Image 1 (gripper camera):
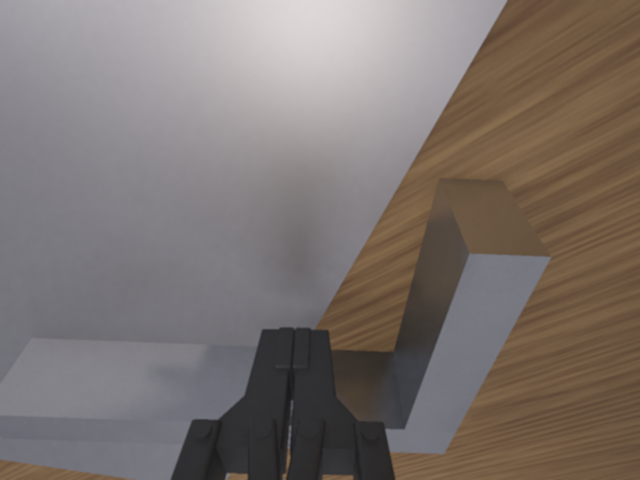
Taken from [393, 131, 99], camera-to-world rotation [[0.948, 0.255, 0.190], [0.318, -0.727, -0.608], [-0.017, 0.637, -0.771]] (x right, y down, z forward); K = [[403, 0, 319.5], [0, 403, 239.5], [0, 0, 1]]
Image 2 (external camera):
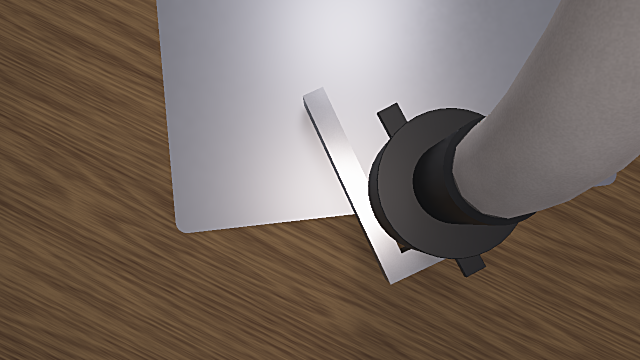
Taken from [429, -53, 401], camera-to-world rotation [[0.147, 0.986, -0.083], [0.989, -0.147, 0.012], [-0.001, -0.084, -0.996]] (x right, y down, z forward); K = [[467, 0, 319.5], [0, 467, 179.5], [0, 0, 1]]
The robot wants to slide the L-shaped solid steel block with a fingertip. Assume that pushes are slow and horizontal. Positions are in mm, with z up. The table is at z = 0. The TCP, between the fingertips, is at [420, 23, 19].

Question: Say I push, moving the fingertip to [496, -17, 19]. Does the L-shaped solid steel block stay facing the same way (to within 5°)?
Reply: No.

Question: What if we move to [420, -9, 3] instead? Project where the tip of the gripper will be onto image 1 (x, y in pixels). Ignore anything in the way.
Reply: [276, 356]
